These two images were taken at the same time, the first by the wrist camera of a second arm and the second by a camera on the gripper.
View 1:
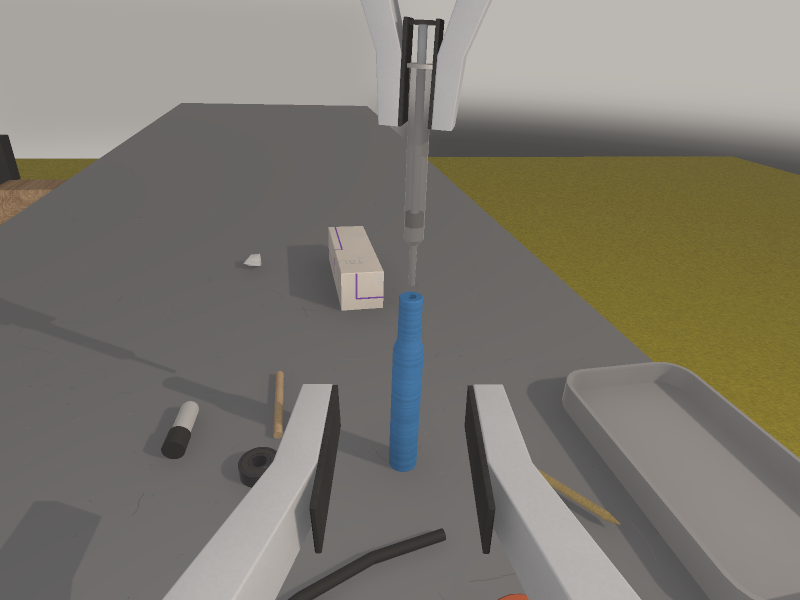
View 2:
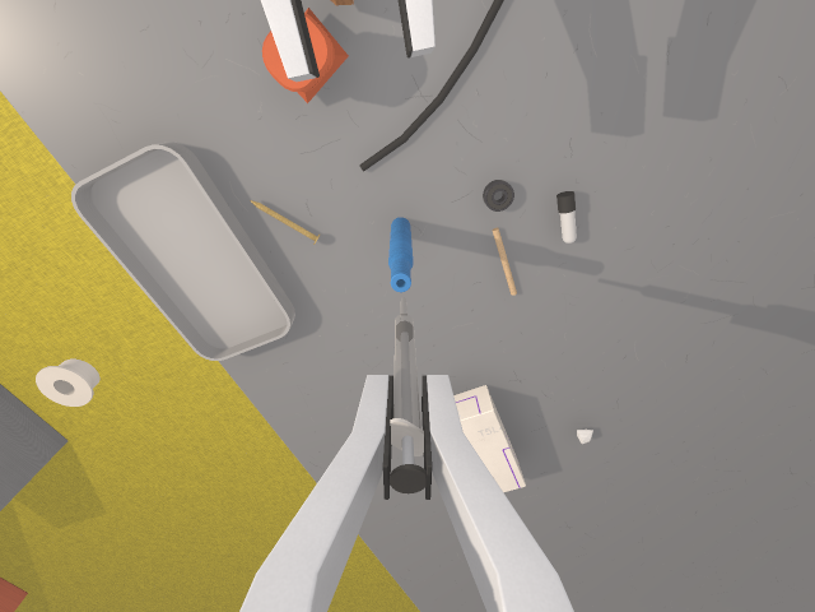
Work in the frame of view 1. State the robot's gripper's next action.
Move the grasped syringe 8.7 mm towards the camera. Then push it straight in.
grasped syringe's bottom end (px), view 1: (411, 284)
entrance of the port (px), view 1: (411, 296)
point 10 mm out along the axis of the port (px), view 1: (412, 276)
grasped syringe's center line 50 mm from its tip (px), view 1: (416, 179)
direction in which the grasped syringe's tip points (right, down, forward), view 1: [-0.03, 0.90, 0.44]
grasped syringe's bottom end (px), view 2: (403, 299)
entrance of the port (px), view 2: (400, 283)
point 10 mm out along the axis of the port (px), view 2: (400, 291)
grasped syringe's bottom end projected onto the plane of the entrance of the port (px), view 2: (403, 297)
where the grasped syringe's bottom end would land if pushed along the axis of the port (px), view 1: (411, 288)
